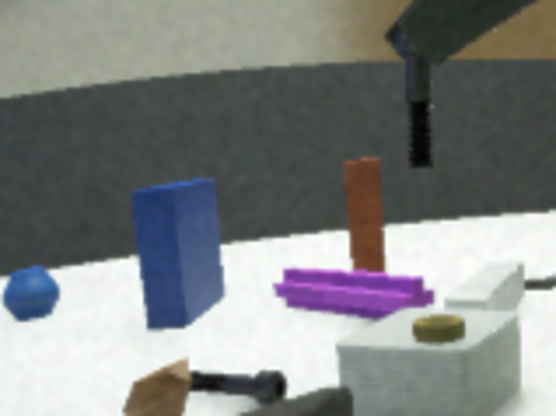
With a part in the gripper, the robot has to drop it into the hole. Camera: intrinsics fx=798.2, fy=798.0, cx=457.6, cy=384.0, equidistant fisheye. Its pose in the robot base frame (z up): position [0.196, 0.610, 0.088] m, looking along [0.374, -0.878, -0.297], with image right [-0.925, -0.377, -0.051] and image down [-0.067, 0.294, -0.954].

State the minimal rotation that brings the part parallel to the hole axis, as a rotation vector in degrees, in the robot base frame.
[3, 2, 0]
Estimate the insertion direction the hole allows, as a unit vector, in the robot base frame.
[0.00, 0.00, -1.00]
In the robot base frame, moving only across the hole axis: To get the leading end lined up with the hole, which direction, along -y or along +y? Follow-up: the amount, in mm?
Can't tell exactly from this view: probably between 5.0 mm -y and 6.0 mm +y. I'd look again from closer, or from another side.
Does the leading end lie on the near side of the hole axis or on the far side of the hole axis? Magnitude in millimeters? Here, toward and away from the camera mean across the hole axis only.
Hard to tell from this view: probably between 11.0 mm to the near side and 11.0 mm to the far side. A closer look or another angle would help.
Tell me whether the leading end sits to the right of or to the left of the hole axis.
Left
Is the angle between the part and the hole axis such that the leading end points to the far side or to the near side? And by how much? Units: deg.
Unclear from this view: probably between 24 degrees to the near side and 10 degrees to the far side. A closer look or another angle would help.
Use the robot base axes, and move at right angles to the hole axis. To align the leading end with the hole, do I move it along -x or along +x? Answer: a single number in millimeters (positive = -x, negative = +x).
+3.4
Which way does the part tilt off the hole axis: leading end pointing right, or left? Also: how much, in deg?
Left, 1 degree
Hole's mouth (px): (438, 319)
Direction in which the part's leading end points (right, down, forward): [0.03, 0.94, 0.35]
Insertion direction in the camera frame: [0.05, 0.95, 0.30]
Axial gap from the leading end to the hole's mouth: 48.3 mm
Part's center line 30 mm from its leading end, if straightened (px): (415, 71)
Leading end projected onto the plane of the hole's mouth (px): (430, 318)
